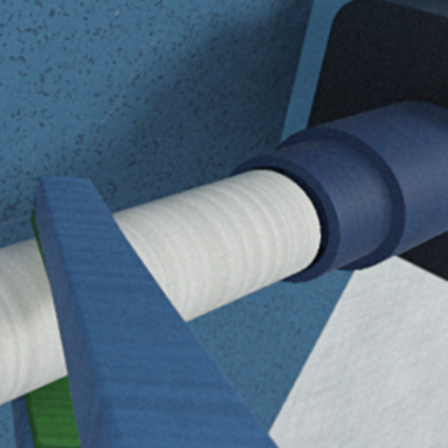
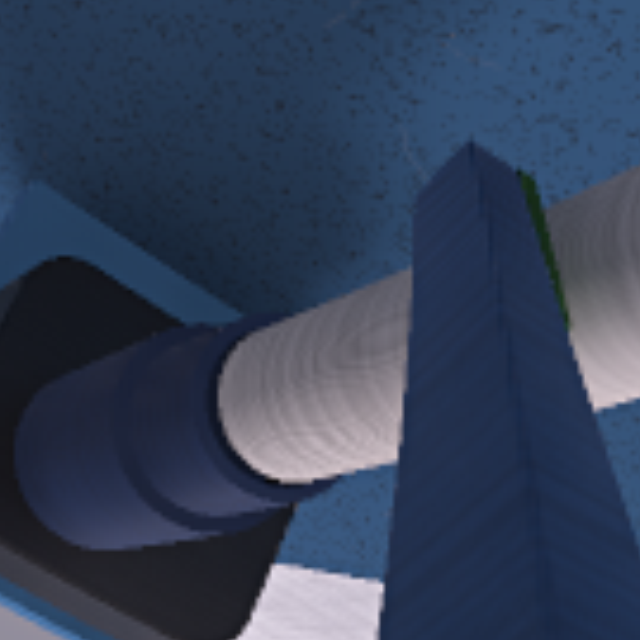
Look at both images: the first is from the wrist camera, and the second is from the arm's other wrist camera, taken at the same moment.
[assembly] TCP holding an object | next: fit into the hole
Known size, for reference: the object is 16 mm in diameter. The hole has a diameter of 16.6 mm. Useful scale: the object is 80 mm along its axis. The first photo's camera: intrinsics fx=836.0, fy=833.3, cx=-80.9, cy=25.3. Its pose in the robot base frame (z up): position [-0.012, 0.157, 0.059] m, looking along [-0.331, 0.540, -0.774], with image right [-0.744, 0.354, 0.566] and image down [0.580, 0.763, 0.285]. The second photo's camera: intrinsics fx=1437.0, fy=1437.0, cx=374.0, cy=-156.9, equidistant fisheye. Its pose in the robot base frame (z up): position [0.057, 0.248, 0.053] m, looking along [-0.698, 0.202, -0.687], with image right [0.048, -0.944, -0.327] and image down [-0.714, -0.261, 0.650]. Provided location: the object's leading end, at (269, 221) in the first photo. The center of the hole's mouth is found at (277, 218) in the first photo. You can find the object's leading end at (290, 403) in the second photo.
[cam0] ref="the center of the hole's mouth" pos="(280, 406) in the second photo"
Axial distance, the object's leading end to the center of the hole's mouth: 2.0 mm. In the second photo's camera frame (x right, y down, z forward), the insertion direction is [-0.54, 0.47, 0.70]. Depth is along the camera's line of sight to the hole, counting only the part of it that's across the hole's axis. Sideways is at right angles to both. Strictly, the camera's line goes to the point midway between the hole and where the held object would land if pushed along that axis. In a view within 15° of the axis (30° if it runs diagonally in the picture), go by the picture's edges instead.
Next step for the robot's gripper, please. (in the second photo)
It's lined up and straight, so slide it straight in.
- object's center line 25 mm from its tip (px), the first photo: (163, 261)
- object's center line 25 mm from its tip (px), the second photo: (436, 356)
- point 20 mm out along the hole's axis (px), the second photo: (390, 371)
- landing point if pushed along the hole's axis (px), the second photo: (280, 406)
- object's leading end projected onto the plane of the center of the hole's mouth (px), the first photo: (277, 218)
